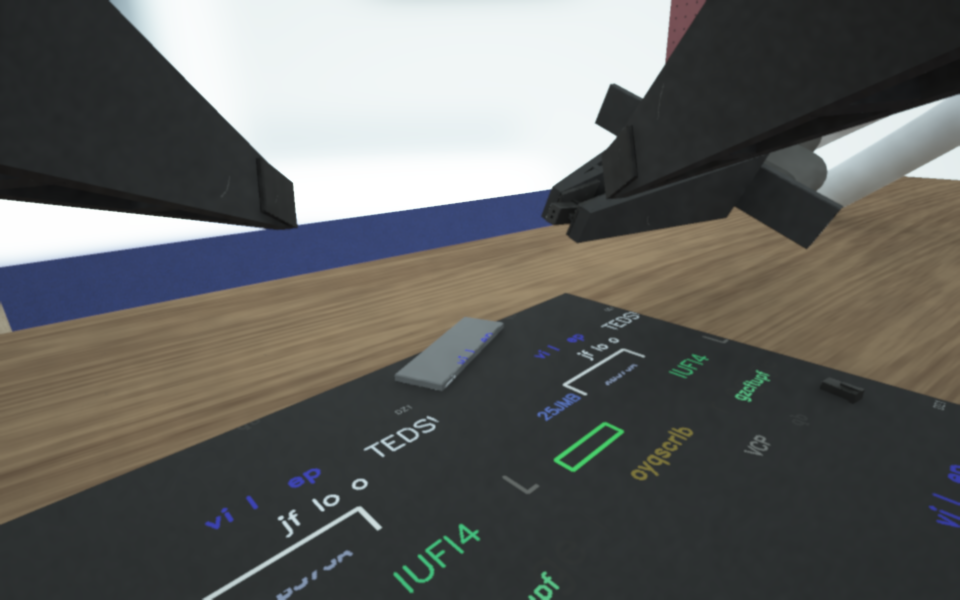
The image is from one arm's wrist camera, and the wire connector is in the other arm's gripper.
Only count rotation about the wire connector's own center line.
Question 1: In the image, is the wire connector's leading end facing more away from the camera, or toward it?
toward
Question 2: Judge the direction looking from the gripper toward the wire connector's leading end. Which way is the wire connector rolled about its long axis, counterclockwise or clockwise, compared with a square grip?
clockwise
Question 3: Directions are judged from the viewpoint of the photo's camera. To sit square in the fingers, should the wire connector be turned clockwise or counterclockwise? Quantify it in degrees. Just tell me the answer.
7.2 degrees clockwise
